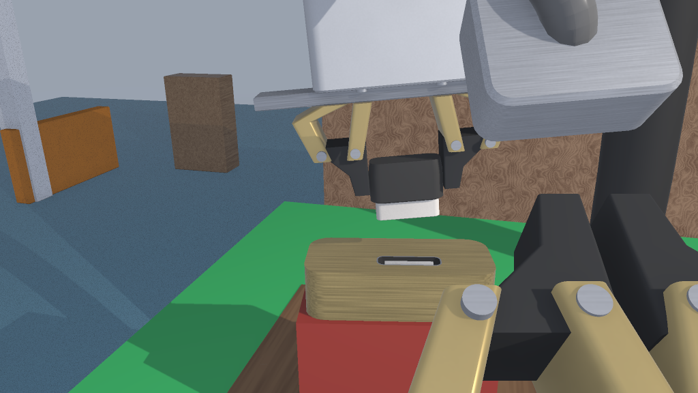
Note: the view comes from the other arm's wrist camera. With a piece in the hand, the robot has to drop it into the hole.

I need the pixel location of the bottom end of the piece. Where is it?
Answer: [407, 215]
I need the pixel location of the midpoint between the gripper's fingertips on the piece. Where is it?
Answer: [405, 186]
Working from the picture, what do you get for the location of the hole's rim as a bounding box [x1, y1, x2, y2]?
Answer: [377, 256, 441, 265]
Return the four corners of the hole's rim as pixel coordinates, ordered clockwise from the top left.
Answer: [377, 256], [439, 257], [441, 265], [377, 264]
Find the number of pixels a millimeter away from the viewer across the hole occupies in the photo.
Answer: 0.9
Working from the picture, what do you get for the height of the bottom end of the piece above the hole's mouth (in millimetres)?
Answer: 23.5 mm
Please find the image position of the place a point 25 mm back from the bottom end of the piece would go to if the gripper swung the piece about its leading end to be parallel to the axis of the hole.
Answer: [409, 165]
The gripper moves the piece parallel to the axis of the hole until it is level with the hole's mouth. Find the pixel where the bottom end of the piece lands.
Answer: [406, 259]
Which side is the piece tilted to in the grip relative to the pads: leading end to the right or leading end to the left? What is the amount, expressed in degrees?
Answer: 0 deg
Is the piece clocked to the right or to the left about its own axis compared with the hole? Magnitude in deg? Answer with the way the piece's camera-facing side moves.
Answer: right, 2 deg
